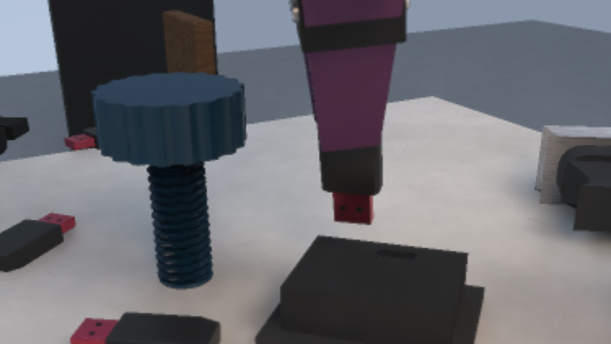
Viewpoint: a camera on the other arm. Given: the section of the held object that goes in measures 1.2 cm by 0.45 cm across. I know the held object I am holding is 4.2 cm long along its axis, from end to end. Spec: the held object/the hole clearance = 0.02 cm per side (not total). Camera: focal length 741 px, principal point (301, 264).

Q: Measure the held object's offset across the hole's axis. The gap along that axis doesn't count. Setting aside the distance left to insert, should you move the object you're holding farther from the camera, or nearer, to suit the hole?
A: Nearer
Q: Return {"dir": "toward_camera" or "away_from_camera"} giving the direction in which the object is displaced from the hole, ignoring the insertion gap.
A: {"dir": "away_from_camera"}
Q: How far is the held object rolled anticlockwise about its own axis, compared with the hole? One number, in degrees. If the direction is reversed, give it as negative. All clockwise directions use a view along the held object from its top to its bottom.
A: 1
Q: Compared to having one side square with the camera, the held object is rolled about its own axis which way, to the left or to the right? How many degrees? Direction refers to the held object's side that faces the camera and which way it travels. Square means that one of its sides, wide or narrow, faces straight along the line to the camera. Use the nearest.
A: Left, 15°
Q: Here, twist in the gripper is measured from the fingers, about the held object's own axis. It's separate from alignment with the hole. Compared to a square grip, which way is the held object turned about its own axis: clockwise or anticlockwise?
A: Clockwise
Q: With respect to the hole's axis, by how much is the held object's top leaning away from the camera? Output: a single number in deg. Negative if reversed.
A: -10
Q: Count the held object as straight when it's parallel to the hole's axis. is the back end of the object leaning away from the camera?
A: no
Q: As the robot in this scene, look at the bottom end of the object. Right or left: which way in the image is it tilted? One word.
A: right
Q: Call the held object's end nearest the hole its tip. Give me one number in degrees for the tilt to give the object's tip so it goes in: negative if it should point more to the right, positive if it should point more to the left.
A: +3°
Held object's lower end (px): (354, 219)
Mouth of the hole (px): (395, 254)
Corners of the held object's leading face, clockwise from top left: (337, 214), (373, 217), (370, 225), (334, 222)
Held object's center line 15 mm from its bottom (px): (352, 179)
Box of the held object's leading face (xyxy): [334, 214, 373, 225]
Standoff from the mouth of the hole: 1.0 cm
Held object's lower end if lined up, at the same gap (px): (397, 225)
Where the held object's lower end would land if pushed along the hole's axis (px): (353, 248)
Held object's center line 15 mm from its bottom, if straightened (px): (354, 175)
